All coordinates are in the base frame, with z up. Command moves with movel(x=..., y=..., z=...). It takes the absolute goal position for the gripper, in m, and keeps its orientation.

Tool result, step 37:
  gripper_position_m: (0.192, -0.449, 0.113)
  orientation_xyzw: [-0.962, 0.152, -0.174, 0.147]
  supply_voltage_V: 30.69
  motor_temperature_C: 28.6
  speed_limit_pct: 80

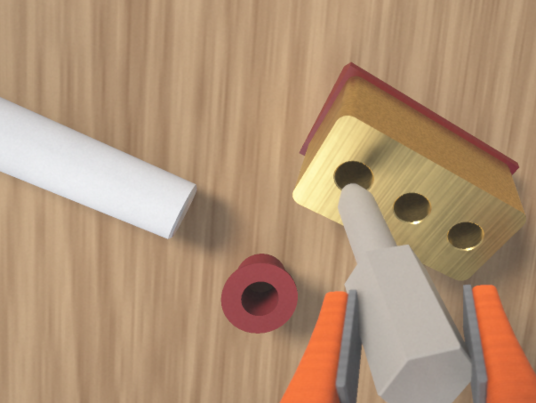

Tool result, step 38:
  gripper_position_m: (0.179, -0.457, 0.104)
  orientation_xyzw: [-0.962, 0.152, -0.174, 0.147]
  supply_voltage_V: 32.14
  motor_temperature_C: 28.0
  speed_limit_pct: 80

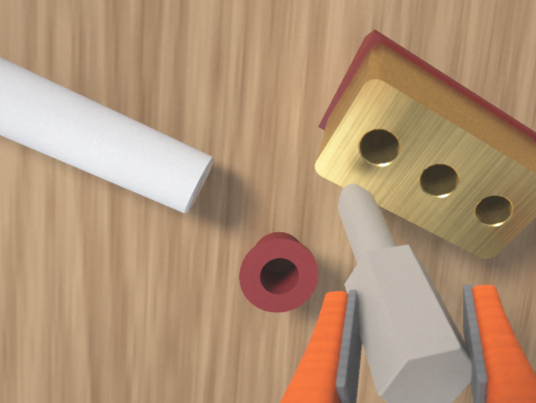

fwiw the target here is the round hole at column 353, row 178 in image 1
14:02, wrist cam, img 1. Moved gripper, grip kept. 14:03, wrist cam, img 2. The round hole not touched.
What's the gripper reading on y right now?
-0.457

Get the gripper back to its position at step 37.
movel(x=0.192, y=-0.449, z=0.113)

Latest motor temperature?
28.0 C

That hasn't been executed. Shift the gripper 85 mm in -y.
movel(x=0.179, y=-0.542, z=0.104)
